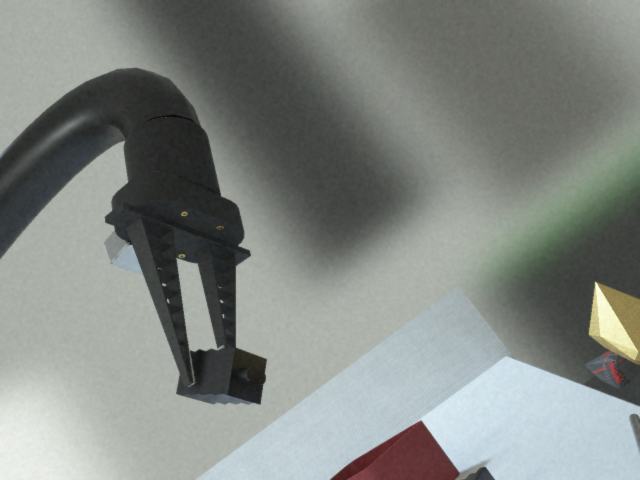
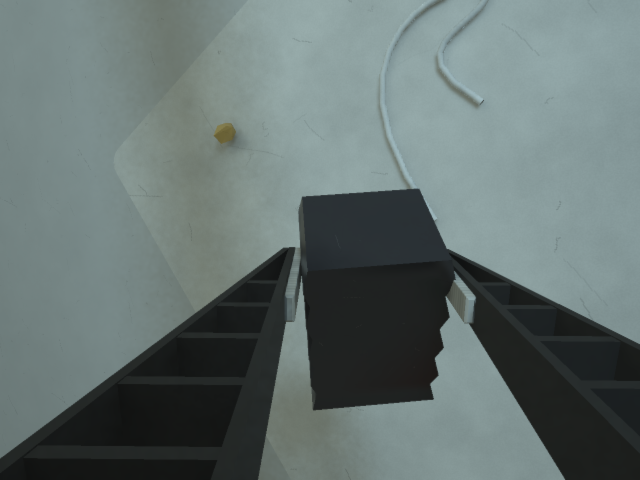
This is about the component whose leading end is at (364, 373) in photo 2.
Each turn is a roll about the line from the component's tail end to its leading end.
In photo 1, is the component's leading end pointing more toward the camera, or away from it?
Toward
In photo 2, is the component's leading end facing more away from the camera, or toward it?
Away
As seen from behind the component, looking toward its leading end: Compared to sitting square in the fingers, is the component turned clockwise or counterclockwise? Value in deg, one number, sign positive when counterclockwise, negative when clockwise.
5
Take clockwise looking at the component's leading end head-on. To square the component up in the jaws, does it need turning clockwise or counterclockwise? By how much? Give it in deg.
5° counterclockwise
